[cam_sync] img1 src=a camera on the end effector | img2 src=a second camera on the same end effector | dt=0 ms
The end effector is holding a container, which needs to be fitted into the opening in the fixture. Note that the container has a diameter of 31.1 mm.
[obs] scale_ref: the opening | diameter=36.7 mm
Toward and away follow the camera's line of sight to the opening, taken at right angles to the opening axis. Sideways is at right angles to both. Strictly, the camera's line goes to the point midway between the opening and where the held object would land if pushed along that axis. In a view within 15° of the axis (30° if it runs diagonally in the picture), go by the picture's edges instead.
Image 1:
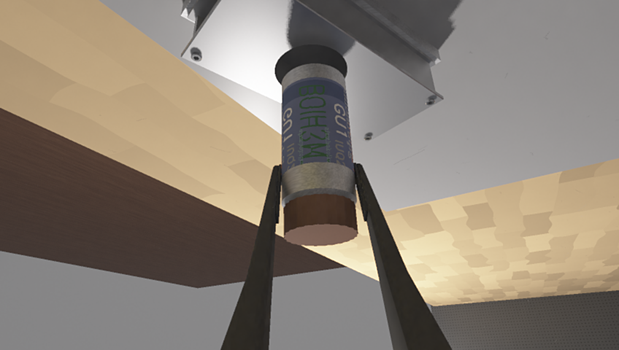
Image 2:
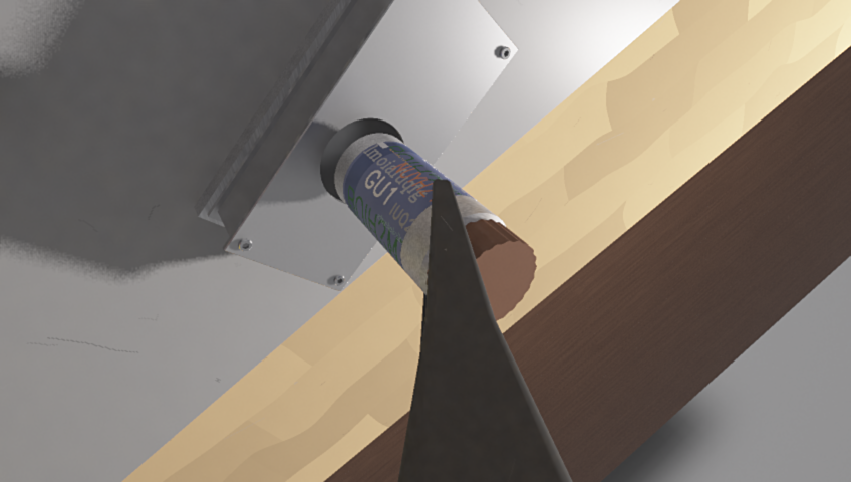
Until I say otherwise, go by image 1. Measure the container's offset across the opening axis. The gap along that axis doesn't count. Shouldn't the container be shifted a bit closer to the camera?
No
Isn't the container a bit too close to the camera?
Yes
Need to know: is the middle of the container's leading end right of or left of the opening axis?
Right
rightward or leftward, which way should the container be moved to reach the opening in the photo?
leftward
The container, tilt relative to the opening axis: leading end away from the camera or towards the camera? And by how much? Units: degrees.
0°
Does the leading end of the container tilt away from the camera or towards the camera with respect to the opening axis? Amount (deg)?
0°
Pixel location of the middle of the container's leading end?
x=313, y=83
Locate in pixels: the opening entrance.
x=311, y=72
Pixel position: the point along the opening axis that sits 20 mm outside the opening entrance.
x=312, y=104
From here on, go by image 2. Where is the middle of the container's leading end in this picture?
x=371, y=170
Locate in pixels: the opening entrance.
x=364, y=163
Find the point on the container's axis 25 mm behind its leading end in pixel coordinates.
x=402, y=200
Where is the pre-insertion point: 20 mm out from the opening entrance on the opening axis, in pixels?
x=388, y=185
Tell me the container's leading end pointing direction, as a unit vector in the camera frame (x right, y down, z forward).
[-0.51, -0.51, 0.69]
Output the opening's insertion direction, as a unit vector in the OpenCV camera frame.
[-0.51, -0.51, 0.69]
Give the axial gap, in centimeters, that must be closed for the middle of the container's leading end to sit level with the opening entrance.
0.79 cm
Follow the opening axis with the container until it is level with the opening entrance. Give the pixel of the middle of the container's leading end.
x=362, y=161
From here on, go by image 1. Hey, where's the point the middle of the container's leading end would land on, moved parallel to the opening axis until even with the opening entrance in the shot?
x=312, y=70
